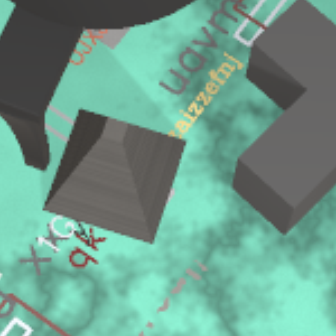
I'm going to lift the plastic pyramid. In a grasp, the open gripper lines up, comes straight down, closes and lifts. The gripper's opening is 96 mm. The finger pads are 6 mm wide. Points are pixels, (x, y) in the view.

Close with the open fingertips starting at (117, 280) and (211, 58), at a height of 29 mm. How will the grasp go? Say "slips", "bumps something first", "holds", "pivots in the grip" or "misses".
misses
